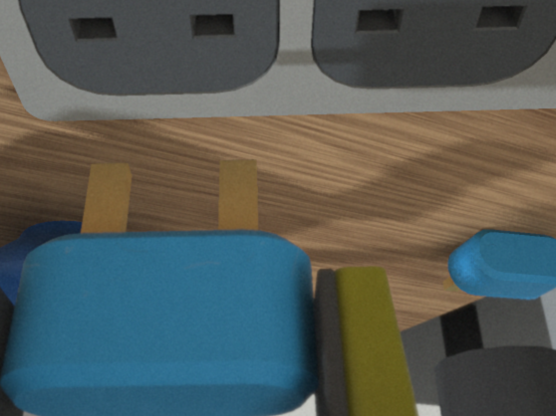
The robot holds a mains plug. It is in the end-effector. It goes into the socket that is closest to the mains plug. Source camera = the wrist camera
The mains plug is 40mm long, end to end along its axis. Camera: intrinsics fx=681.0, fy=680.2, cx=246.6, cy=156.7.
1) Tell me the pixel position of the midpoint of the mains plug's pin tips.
(175, 166)
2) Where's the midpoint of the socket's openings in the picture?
(153, 28)
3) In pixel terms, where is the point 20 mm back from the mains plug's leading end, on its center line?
(168, 270)
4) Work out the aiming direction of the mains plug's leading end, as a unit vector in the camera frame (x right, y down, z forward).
[-0.01, -0.81, 0.59]
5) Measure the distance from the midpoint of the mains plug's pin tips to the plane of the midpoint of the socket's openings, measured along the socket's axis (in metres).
0.025 m
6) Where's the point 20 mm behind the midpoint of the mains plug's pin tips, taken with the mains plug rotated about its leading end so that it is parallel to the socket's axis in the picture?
(168, 270)
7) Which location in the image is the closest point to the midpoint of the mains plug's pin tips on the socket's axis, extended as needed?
(142, 134)
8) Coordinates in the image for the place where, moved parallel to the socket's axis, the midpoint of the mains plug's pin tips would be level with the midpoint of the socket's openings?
(182, 62)
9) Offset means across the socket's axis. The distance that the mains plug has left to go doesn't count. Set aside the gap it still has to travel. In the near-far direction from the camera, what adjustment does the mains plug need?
Move it nearer the camera.
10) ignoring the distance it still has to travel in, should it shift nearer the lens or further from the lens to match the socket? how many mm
nearer the lens, 8 mm
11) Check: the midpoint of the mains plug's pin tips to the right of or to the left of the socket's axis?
Right
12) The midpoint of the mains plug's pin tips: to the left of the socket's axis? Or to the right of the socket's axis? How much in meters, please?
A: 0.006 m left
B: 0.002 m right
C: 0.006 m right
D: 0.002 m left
C
